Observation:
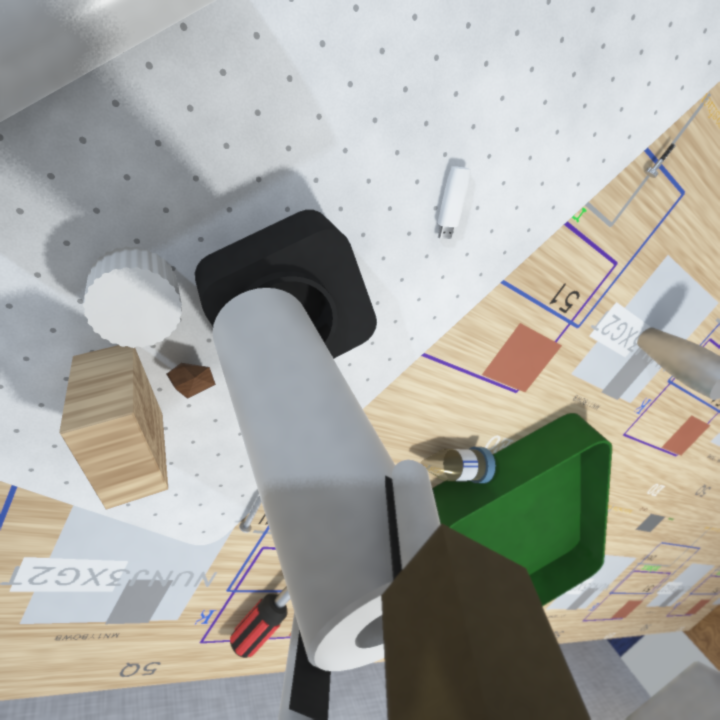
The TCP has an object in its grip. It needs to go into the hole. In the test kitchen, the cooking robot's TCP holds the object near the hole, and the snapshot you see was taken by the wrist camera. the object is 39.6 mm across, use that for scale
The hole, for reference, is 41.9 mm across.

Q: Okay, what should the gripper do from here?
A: Swing the object's rear end 5 degrees towards the camera, pivoting on its leading end. Move the object 10.7 mm right and 7.4 mm away from the camera. Then guide it straight in.
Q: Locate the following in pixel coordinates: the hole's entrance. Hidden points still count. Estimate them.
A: [287, 325]
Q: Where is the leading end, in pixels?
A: [261, 330]
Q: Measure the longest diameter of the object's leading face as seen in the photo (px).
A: 96 px
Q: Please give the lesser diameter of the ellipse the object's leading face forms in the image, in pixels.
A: 77 px
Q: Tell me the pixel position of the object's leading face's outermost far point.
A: [278, 362]
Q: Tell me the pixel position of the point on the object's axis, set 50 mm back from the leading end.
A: [296, 410]
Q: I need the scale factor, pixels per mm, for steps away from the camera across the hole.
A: 1.9
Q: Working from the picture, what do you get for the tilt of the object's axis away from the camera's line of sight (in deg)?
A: 36 degrees
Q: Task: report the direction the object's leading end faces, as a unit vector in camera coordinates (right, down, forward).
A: [-0.38, -0.59, 0.71]
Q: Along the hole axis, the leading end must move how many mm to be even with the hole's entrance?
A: 6.5 mm
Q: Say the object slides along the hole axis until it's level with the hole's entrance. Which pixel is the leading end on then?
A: [258, 322]
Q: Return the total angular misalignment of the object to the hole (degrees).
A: 5 degrees
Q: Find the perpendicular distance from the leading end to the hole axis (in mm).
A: 13.0 mm
